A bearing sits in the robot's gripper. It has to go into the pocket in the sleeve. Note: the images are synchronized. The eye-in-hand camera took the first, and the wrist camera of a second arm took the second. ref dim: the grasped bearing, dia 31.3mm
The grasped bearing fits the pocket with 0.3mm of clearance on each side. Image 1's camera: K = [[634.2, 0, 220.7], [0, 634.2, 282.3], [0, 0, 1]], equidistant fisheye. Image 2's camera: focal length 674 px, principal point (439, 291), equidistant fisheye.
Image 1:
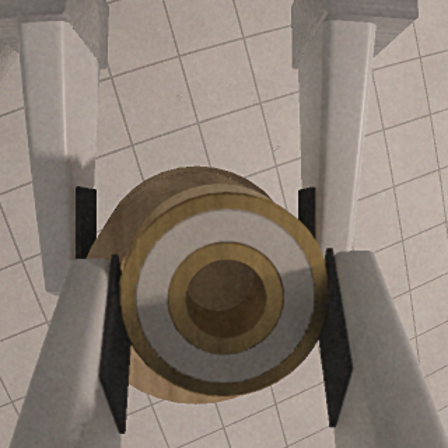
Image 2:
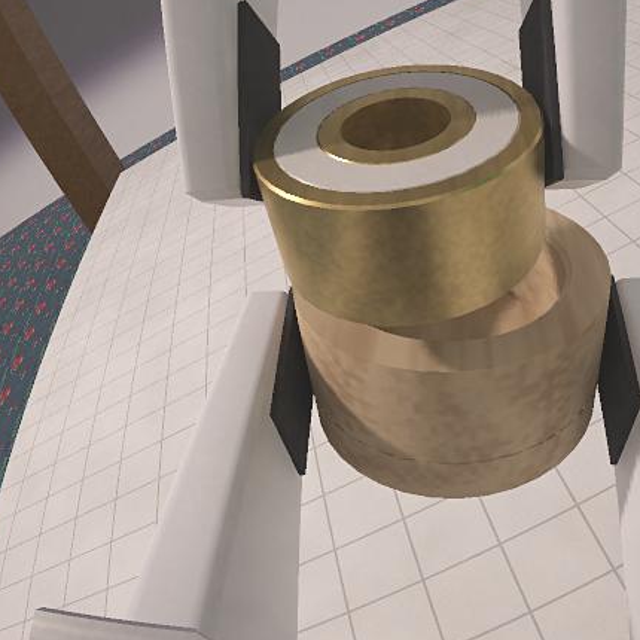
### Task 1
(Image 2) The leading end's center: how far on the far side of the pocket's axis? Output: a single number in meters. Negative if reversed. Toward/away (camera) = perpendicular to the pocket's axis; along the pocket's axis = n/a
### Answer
-0.0093
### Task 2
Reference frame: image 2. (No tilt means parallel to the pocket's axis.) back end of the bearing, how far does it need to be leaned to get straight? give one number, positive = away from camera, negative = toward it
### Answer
+7°
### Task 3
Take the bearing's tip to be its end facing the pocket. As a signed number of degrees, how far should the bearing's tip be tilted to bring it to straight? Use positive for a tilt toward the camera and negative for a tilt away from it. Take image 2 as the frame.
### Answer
+7°
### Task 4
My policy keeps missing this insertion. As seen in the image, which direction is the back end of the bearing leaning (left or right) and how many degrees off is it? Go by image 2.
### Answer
Left, 4 degrees
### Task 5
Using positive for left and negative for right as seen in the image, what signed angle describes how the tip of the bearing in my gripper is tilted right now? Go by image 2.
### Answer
-4°
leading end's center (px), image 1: (218, 276)
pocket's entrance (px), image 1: (194, 303)
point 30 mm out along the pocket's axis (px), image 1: (189, 381)
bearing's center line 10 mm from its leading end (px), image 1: (223, 291)
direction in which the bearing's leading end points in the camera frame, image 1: [-0.08, -0.23, 0.97]
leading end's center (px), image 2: (412, 232)
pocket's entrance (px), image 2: (451, 264)
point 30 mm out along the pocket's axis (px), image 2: (442, 52)
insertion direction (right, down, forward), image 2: [0.04, 0.82, 0.58]
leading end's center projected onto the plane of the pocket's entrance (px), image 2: (417, 305)
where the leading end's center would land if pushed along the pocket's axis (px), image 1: (218, 256)
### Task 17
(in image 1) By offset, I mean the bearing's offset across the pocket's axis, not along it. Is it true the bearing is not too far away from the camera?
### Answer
Yes
